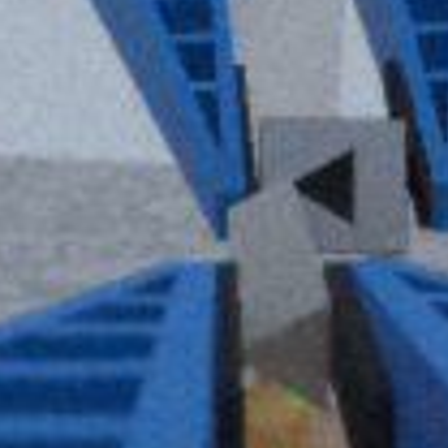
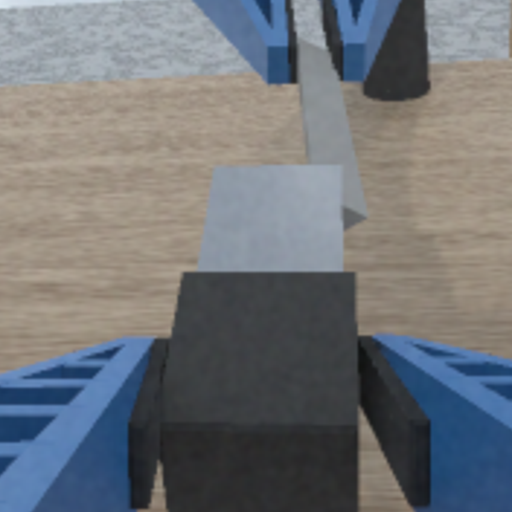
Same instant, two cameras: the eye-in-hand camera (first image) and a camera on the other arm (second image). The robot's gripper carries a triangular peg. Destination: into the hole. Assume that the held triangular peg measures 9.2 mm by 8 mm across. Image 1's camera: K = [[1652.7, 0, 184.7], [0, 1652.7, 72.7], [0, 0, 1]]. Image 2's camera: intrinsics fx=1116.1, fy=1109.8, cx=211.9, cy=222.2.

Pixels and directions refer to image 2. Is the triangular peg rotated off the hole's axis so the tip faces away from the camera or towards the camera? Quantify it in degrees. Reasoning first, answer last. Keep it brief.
Tip at [333, 219]
50 mm back along its center line: [315, 102]
If it were straight, that would be at [333, 69]
The difference has a component of 32.4 px away from the camera
At about 4.66 px/mm, that's 32.4 / 4.66 = 7.0 mm
Its tail end leans asin(7.0 / 50) = 8° that way, so its tip points towards the camera
Answer: 8° towards

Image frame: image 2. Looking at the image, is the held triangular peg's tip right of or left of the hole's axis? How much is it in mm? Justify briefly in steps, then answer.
Tip at [333, 219], hole at [279, 213]
Gap along the axis ≈ 2.9 mm
Pushed straight in, it lands at [333, 230]
Its miss has a component of 54.6 px right
Scale that way ≈ 6.71 px/mm
Offset = 54.6 / 6.71 = 8.1 mm
Answer: 8.1 mm right

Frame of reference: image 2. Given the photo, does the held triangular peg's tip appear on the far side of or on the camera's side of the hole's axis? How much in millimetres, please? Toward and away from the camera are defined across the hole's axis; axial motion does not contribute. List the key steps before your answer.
Tip at [333, 219], hole at [279, 213]
Gap along the axis ≈ 2.9 mm
Pushed straight in, it lands at [333, 230]
Its miss has a component of 15.1 px away from the camera
Scale that way ≈ 5.46 px/mm
Offset = 15.1 / 5.46 = 2.8 mm
Answer: 2.8 mm to the far side

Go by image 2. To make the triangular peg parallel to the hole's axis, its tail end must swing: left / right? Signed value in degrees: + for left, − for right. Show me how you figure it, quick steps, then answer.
Tip at [333, 219]
50 mm back along its center line: [315, 102]
If it were straight, that would be at [333, 69]
The difference has a component of 15.8 px left
At about 5.28 px/mm, that's 15.8 / 5.28 = 3.0 mm
Its tail end leans asin(3.0 / 50) = 3° that way, so its tip points right
Answer: -3
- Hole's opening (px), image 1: [332, 186]
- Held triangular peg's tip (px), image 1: [269, 210]
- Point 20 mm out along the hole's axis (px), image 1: [332, 186]
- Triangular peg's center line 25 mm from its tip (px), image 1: [275, 243]
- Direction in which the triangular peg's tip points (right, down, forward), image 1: [0.02, -0.07, 1.00]
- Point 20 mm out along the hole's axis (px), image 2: [284, 144]
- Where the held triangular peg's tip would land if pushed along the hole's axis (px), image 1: [270, 210]

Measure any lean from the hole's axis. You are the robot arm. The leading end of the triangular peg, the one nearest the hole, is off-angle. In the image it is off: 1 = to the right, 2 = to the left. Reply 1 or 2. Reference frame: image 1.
2
